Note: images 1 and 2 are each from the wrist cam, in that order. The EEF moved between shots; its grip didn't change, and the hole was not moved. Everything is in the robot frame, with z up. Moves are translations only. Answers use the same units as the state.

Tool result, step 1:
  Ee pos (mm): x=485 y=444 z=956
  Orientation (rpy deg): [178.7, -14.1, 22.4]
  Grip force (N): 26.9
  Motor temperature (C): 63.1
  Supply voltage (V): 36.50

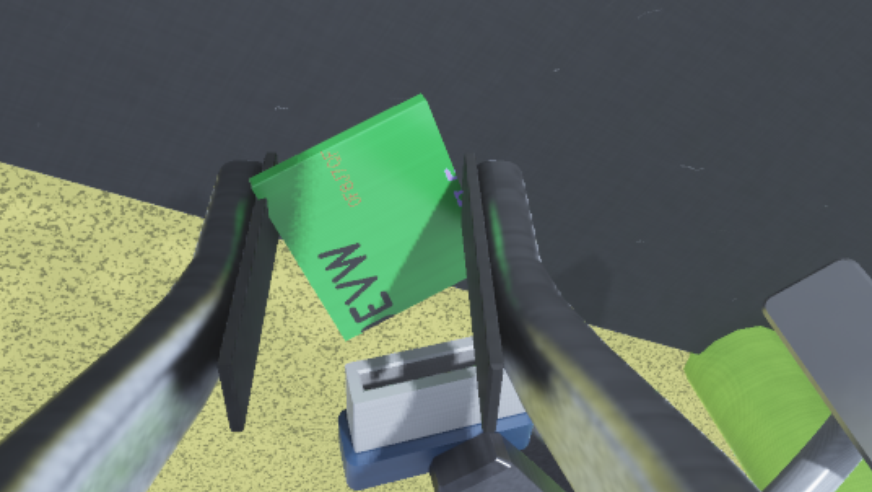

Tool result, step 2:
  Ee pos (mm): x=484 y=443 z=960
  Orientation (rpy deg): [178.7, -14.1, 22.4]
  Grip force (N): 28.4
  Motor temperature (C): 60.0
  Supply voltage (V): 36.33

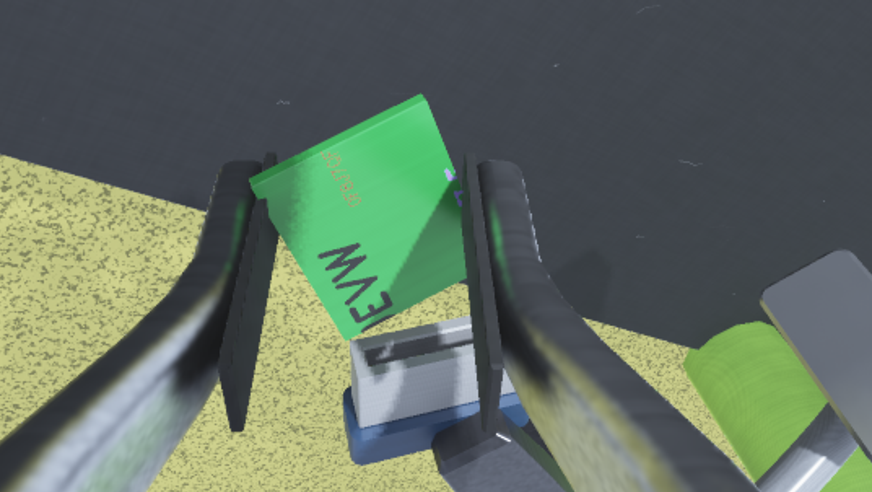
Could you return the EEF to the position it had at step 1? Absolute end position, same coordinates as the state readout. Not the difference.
x=485 y=444 z=956
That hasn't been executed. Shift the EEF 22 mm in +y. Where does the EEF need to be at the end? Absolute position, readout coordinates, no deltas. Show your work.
Now at x=484 y=443 z=960
Move by x=0 y=22 z=0
x: 484 + 0 = 484
y: 443 + 22 = 465
z: 960 + 0 = 960
Answer: x=484 y=465 z=960
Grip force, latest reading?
28.4 N
